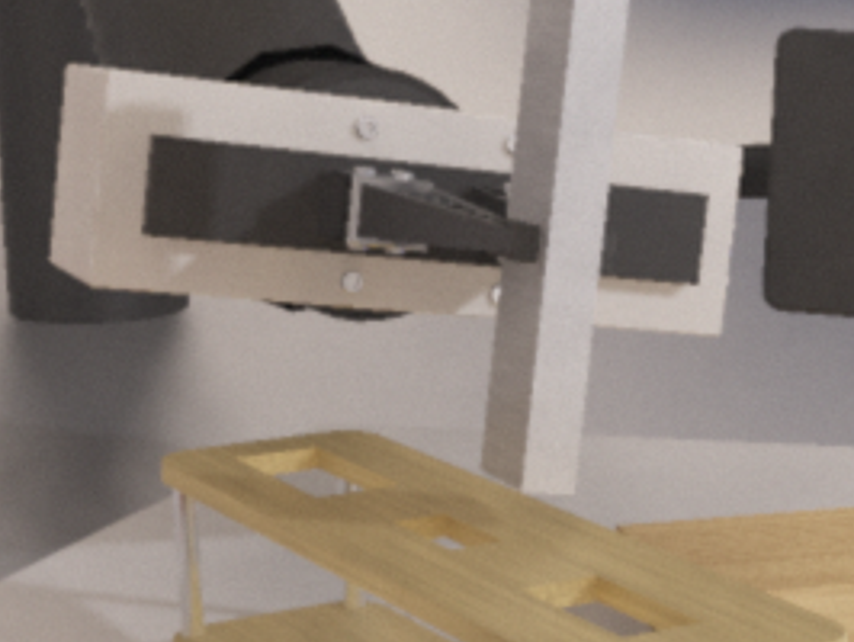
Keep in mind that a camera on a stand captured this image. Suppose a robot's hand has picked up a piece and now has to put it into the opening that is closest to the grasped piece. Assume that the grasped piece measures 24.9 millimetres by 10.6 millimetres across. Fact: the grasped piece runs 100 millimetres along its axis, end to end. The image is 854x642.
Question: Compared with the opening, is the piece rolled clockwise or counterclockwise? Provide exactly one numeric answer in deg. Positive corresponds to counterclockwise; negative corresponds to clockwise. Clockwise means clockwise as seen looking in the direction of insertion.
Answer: -9
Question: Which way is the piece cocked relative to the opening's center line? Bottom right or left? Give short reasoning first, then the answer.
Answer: Bottom at (526, 481)
50 mm back along its center line: (553, 226)
If it were straight, that would be at (518, 226)
The difference has a component of 35.5 px right
At about 5.27 px/mm, that's 35.5 / 5.27 = 6.7 mm
Its rear end leans asin(6.7 / 50) = 8° that way, so its bottom points left
Answer: Left
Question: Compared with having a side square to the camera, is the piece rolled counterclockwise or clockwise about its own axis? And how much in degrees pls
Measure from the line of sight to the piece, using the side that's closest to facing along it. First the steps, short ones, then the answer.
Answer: Across its bottom, its midline runs from (500, 480) to (551, 483)
Square to the camera, that would run from (498, 479) to (553, 484)
So it's rolled about 20° counterclockwise
Answer: Counterclockwise, 20°
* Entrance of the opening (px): (447, 531)
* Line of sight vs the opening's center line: 76°
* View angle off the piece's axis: 81°
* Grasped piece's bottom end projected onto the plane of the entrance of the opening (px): (527, 517)
